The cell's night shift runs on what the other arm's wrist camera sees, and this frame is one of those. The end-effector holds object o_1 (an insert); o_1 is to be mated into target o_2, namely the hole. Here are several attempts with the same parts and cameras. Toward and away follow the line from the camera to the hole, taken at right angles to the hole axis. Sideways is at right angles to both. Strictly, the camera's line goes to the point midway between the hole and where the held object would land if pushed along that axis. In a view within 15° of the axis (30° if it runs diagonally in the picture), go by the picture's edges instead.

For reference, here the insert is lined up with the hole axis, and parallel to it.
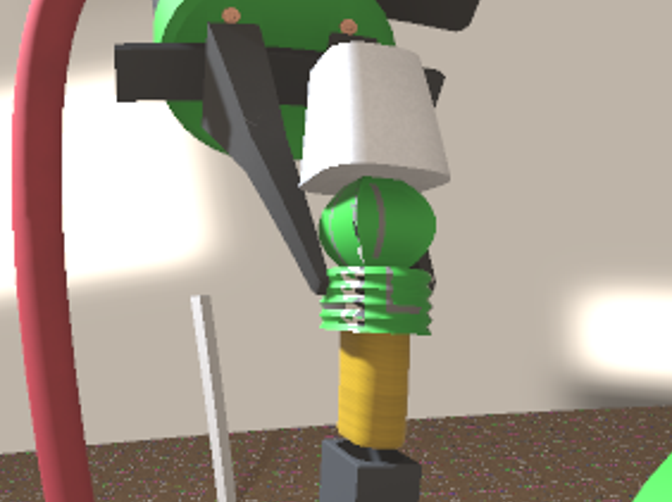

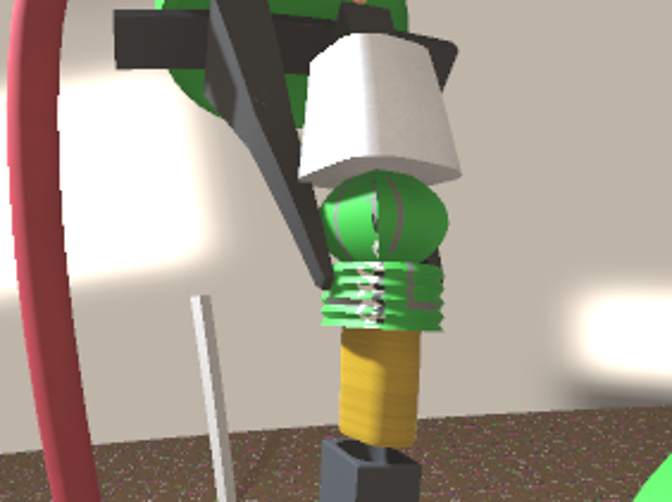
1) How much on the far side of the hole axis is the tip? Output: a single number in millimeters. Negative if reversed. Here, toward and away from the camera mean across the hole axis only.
-2

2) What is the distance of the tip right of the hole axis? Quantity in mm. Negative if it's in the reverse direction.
1

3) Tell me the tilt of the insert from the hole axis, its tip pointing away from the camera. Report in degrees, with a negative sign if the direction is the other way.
0

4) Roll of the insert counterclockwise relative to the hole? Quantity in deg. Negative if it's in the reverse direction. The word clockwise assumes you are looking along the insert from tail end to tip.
10

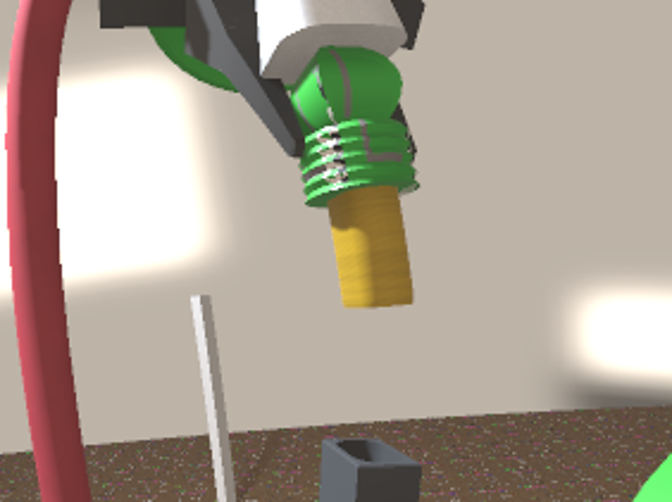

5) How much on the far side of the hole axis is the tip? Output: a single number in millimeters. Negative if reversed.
-2

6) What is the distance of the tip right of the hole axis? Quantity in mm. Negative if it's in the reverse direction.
1

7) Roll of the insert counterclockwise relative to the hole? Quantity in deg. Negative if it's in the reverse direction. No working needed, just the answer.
0

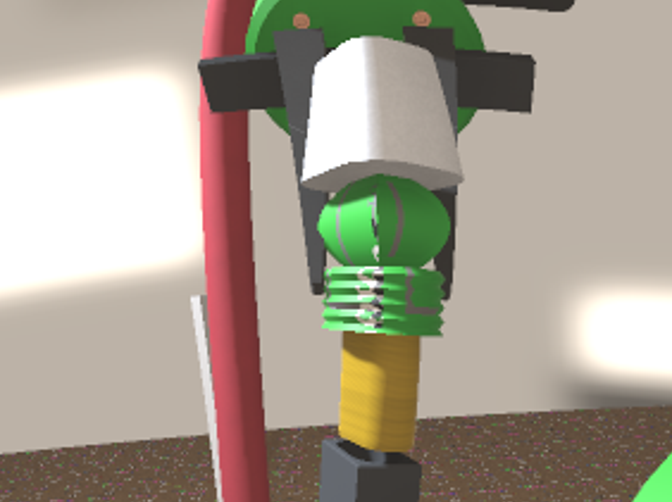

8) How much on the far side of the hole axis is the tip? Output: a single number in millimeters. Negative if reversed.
-2

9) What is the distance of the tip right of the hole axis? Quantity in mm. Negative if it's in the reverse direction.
1

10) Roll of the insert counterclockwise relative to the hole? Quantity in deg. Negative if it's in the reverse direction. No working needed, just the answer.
9

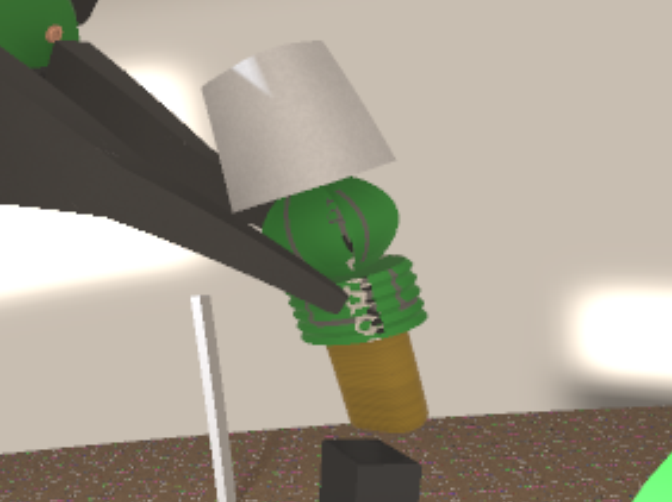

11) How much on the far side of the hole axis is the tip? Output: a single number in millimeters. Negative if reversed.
8

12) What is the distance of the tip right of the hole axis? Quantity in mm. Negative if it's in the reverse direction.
4

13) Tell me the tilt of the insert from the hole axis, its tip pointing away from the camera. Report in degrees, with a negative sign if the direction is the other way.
16

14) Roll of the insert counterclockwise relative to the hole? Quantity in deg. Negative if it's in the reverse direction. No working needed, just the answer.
29

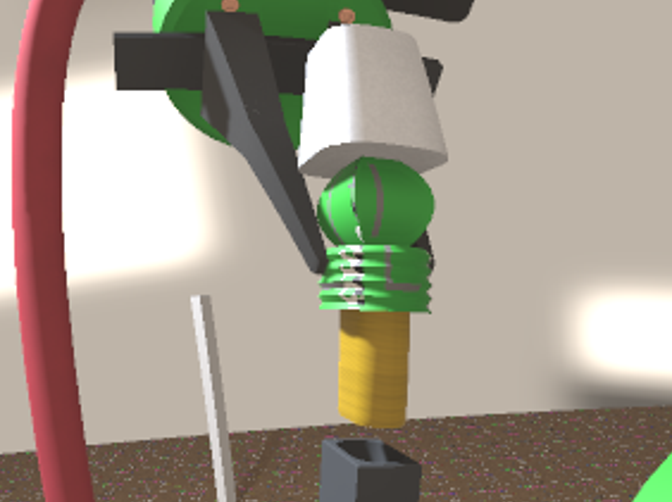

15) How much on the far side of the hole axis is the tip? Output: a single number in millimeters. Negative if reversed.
0

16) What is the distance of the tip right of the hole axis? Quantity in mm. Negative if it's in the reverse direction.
0

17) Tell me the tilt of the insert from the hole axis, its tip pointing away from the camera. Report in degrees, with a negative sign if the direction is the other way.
0

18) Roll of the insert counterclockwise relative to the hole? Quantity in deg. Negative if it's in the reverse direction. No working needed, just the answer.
0

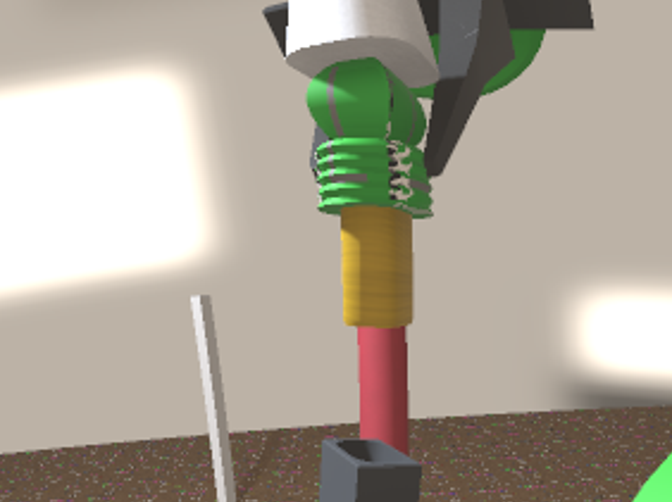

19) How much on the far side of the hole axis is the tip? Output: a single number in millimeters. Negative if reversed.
-2

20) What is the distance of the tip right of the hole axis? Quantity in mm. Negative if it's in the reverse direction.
1

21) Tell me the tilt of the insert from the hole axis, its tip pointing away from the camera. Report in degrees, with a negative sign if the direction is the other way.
3

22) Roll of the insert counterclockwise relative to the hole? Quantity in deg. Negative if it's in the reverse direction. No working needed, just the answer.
-43

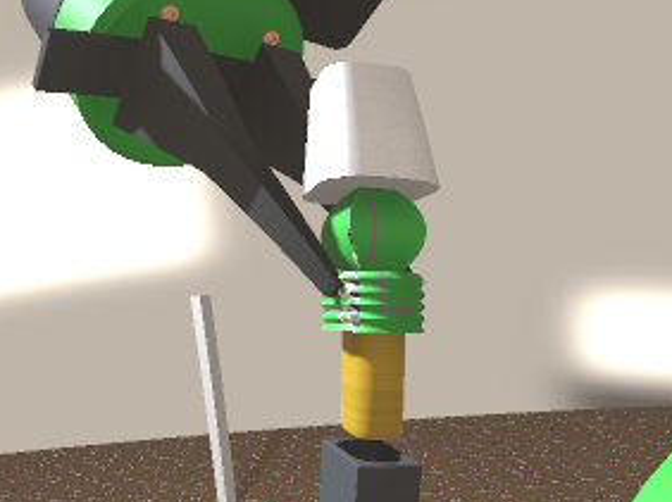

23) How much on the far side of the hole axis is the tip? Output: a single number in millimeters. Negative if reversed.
8

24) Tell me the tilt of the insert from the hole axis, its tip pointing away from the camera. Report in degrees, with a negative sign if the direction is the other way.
0

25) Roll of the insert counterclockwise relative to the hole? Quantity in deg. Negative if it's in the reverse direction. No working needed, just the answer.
-3
